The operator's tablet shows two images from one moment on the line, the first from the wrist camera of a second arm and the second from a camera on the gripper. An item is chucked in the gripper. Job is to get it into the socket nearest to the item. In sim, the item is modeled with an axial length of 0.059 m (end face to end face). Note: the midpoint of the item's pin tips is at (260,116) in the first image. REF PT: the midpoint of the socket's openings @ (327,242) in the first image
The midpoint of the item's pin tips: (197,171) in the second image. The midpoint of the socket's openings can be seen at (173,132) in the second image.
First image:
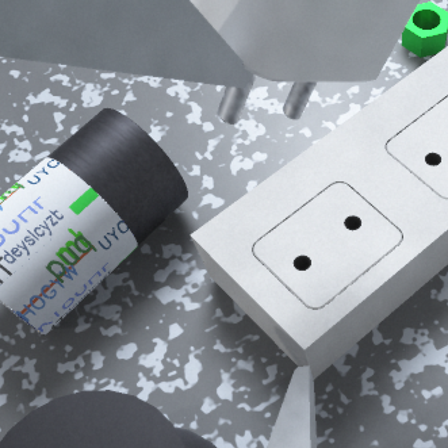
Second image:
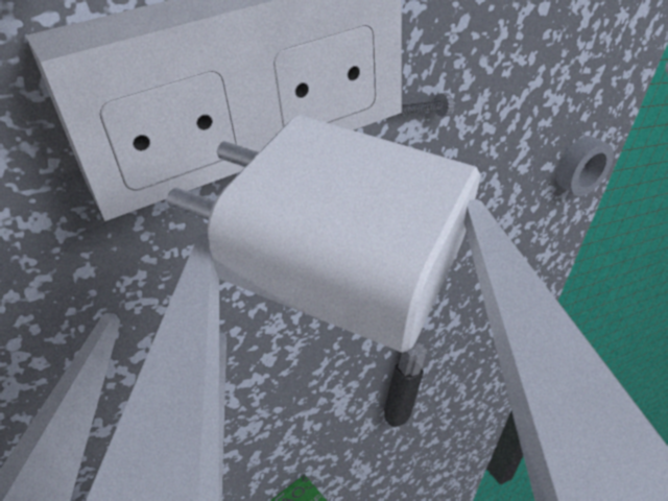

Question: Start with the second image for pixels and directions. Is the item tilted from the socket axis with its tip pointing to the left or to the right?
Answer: Left
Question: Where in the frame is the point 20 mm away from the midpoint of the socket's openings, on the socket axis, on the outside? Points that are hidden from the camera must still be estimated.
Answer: (198,161)
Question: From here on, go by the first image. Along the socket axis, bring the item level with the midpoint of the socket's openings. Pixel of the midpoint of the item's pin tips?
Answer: (287,232)
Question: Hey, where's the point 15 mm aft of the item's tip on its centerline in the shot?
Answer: (288,51)
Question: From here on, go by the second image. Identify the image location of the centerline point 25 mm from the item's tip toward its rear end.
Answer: (295,205)
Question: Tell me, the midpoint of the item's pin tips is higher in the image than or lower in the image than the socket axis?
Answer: Higher
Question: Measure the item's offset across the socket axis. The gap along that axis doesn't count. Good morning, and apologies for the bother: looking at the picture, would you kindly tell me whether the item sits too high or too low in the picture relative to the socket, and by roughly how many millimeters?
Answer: Too high, by 9.9 mm
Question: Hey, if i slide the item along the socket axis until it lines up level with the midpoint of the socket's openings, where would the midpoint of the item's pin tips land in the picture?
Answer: (143,105)
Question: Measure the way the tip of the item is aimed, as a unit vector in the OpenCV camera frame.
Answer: [-0.90, -0.33, 0.28]
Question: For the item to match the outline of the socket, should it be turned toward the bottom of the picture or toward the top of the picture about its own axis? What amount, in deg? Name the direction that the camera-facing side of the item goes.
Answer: 0.0°
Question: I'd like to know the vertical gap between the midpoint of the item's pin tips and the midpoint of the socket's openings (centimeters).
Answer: 4.18
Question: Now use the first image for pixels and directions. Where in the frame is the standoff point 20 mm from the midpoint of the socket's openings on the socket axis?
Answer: (322,196)
